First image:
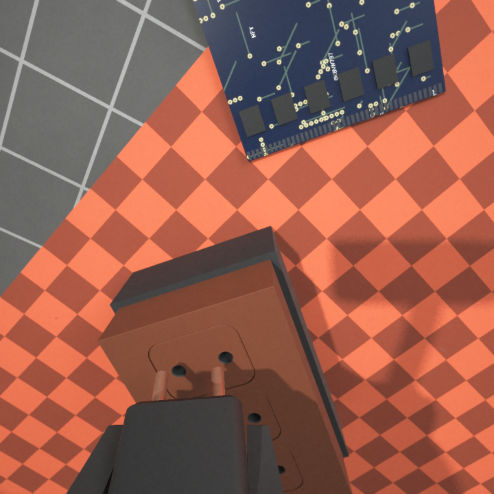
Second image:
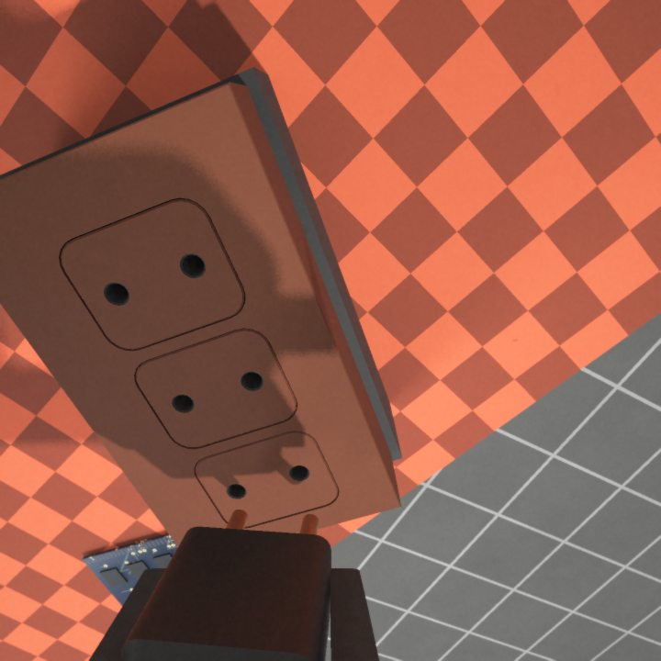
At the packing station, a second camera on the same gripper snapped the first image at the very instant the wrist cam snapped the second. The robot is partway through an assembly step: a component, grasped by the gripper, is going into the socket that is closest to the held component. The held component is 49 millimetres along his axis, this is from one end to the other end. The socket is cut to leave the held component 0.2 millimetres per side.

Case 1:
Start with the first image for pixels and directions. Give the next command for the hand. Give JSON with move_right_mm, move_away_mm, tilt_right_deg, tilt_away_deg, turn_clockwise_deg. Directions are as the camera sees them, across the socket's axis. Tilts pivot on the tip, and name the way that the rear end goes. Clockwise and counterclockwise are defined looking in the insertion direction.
{"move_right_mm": 3.6, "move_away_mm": 3.4, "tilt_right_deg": -8, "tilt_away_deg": -8, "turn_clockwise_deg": -20}

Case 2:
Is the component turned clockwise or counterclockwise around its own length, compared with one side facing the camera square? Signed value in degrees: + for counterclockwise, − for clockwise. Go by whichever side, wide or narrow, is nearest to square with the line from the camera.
+7
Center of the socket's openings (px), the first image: (202, 364)
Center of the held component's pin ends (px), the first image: (190, 371)
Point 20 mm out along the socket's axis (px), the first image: (193, 407)
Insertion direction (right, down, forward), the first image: [0.01, -0.37, 0.93]
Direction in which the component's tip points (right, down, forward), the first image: [-0.09, -0.52, 0.85]
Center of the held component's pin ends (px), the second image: (275, 517)
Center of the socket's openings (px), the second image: (267, 482)
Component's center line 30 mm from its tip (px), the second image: (245, 614)
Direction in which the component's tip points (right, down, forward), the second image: [0.09, -0.28, 0.96]
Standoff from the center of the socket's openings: 9 mm
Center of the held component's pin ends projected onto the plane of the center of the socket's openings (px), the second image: (278, 493)
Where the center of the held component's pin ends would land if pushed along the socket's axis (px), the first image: (194, 355)

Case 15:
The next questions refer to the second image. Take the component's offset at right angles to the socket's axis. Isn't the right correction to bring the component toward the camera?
Yes

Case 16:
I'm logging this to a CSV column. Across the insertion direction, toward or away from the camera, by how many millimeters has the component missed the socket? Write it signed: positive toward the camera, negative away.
-4
